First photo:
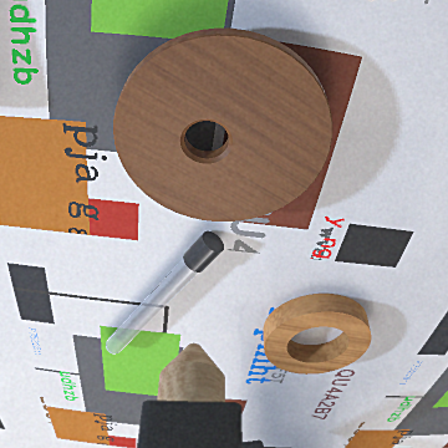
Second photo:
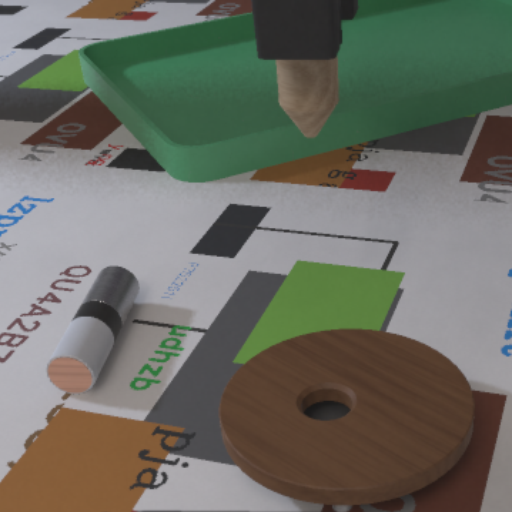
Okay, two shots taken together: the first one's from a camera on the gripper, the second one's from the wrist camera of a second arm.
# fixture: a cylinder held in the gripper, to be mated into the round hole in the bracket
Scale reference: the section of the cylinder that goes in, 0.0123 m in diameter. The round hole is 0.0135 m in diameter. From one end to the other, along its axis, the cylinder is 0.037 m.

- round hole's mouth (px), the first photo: (206, 142)
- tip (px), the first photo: (194, 346)
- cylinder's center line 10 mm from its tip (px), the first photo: (191, 391)
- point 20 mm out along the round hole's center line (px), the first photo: (203, 181)
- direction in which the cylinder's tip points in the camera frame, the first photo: [0.01, -0.68, 0.74]
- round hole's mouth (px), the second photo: (326, 401)
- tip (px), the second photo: (311, 135)
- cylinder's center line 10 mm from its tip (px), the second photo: (308, 88)
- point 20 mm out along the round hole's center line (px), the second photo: (323, 337)
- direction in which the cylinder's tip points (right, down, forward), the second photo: [0.05, 0.79, 0.61]
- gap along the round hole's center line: 72.4 mm
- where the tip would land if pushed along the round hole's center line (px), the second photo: (325, 403)
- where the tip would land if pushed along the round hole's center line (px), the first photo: (206, 144)
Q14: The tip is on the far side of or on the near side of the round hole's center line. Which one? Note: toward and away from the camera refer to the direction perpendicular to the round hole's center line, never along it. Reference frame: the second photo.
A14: near side
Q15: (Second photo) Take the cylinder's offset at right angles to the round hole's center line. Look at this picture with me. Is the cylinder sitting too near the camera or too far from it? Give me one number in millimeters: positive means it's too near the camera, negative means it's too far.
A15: +1.0 mm
